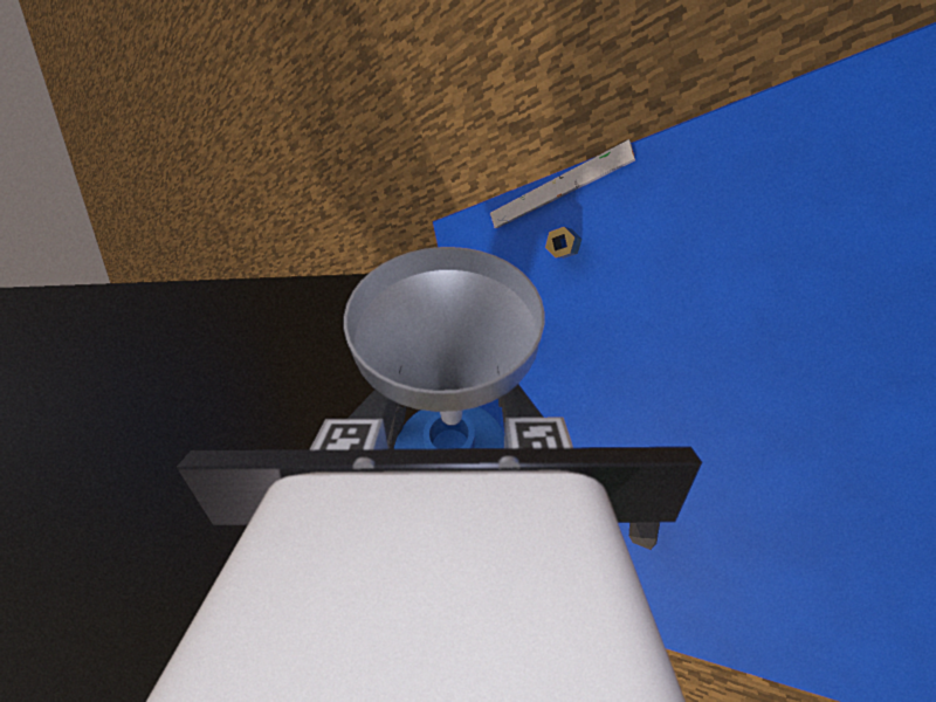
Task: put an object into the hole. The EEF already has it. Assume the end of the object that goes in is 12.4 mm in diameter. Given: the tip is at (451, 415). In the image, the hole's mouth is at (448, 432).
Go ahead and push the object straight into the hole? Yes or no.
Yes. It's lined up and straight, so slide it straight in.
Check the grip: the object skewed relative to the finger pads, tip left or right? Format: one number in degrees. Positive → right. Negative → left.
-2
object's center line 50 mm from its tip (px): (447, 349)
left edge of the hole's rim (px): (429, 435)
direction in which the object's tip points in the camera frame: [-0.01, 0.61, 0.79]
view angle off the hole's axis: 26 degrees
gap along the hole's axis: 20.3 mm
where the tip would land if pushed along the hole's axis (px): (453, 434)
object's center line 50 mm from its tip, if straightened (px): (445, 347)
